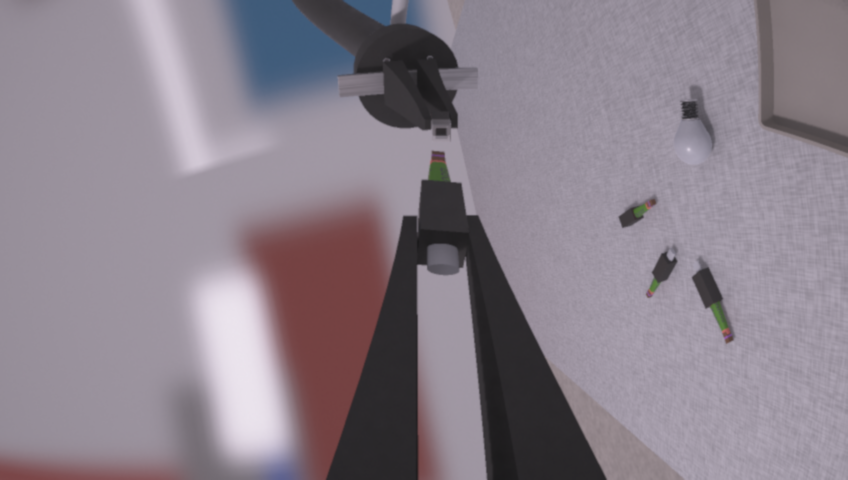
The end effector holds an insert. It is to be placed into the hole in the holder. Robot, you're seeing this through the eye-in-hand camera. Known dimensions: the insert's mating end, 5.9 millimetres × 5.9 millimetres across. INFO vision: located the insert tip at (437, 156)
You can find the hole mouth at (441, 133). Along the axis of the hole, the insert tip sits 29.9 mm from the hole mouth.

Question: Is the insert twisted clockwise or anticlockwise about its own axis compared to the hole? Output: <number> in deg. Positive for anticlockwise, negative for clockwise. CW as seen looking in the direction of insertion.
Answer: -5

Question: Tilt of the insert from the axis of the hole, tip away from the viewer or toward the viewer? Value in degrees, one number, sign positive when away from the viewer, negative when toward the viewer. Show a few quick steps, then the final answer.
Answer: Tip at (437, 156)
50 mm back along its center line: (440, 212)
If it were straight, that would be at (442, 214)
The difference has a component of 2.1 px toward the viewer
At about 2.41 px/mm, that's 2.1 / 2.41 = 0.9 mm
Its back end leans asin(0.9 / 50) = 1° that way, so its tip points away from the viewer
Answer: 1
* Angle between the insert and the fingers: 2°
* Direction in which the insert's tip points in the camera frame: [0.01, -0.57, 0.82]
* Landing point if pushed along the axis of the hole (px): (435, 133)
